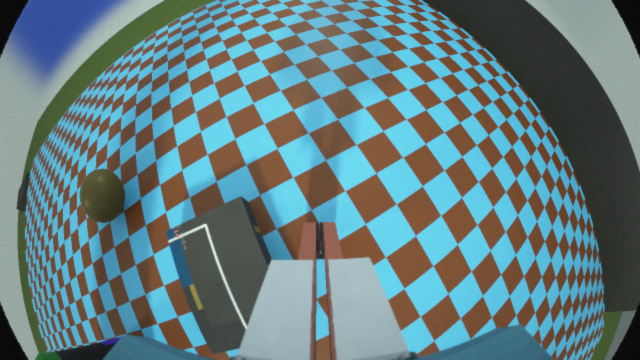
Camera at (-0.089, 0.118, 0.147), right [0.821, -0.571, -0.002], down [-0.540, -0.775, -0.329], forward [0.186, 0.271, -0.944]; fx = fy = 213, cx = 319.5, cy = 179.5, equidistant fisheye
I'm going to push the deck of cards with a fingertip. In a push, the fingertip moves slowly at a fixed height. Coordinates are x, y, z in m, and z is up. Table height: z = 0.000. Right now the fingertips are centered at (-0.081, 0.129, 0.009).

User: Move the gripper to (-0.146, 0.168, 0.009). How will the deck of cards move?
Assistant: It slides, and turns counterclockwise by about 40° (seen from above).
